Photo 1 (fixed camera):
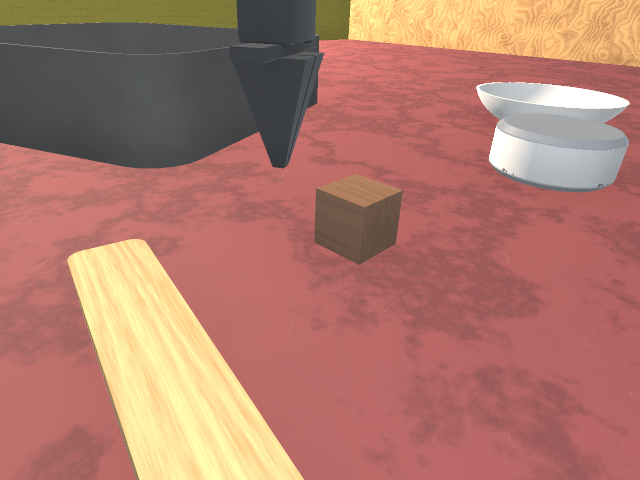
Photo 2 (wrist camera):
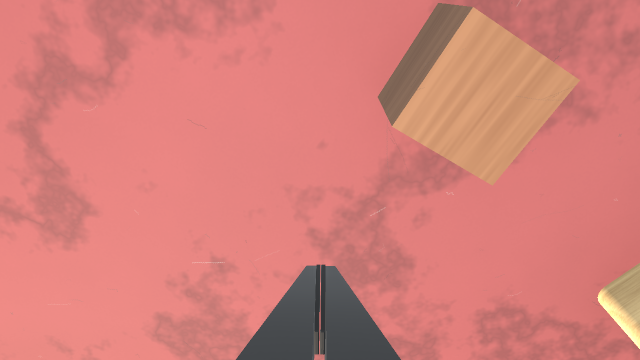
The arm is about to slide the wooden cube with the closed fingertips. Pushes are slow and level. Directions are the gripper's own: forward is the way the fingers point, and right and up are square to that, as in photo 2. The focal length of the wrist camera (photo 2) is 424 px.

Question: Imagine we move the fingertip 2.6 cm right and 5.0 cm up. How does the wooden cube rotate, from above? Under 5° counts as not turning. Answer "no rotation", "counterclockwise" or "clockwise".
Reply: clockwise

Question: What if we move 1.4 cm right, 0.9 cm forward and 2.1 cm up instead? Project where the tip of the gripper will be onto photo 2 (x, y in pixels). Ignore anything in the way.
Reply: [370, 194]
